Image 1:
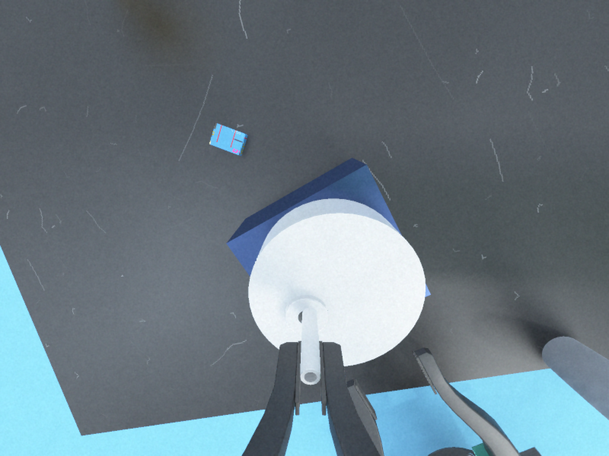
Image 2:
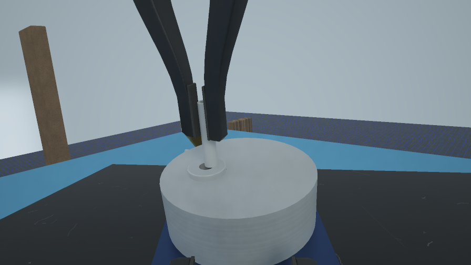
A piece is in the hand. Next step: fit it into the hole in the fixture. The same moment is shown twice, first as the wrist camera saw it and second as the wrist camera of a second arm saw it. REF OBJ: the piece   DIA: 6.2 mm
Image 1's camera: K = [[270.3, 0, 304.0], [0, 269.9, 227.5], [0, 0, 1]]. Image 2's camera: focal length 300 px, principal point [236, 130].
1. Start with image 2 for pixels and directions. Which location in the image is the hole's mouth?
[206, 166]

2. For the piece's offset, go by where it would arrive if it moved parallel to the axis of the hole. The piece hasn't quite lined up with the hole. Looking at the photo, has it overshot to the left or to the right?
It has overshot to the right.

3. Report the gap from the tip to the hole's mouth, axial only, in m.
0.0002

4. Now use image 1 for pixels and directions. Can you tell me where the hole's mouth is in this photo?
[306, 317]

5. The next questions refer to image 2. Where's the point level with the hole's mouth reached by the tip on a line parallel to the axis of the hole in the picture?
[211, 164]

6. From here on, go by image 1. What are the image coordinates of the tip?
[309, 314]

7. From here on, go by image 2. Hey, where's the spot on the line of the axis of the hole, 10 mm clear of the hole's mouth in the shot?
[204, 146]

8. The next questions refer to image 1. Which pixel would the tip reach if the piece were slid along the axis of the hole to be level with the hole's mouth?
[309, 313]

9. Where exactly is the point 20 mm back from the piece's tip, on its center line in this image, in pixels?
[310, 351]

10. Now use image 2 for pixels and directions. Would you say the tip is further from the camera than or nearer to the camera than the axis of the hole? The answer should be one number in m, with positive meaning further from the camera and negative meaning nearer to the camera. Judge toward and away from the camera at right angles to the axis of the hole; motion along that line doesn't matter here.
0.0006

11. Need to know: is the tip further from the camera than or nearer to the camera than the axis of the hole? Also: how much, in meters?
0.0006 m further

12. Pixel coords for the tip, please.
[211, 164]

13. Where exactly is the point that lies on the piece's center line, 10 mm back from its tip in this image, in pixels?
[209, 144]

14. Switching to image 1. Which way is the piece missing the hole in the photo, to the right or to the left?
It's missing it to the right.
